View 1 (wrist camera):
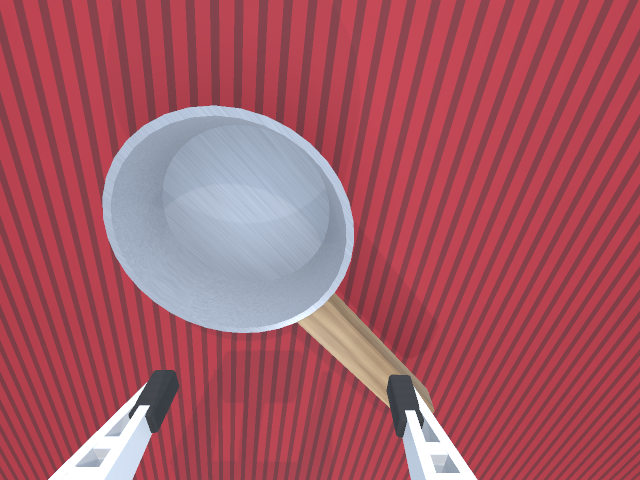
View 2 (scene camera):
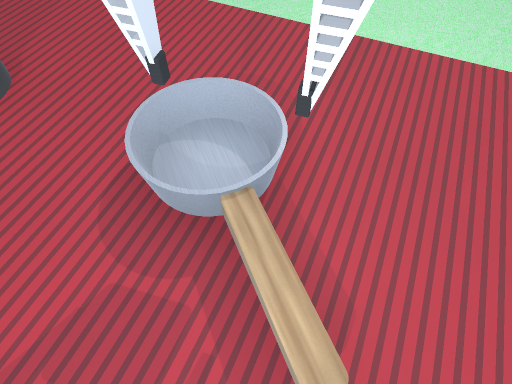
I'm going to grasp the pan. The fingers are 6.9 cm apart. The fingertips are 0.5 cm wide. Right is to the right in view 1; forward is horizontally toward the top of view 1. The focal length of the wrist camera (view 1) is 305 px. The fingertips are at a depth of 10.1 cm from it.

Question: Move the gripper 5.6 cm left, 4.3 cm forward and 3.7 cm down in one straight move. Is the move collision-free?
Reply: Yes.

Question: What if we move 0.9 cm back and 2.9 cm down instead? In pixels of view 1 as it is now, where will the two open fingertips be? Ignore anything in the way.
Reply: [211, 334] and [372, 337]

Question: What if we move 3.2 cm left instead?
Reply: [79, 378] and [289, 382]

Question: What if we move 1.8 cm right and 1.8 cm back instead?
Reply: [238, 413] and [431, 417]

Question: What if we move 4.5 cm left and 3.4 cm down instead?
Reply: [107, 310] and [268, 313]

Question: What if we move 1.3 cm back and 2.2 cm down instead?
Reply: [207, 355] and [374, 359]

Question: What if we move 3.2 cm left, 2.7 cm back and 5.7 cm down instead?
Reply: [173, 322] and [302, 325]
